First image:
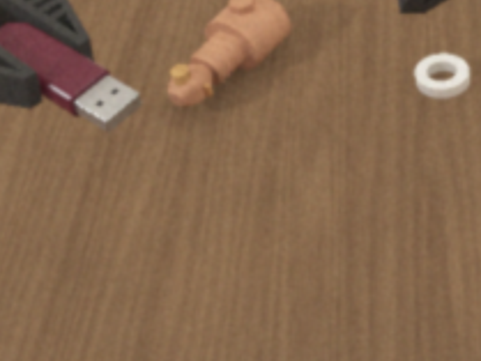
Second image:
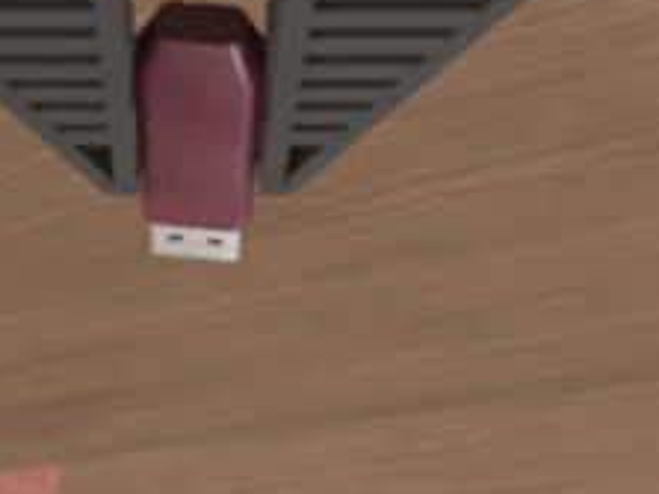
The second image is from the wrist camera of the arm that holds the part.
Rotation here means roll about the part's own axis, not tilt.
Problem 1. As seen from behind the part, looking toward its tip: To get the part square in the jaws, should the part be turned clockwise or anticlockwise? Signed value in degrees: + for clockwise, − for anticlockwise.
-6
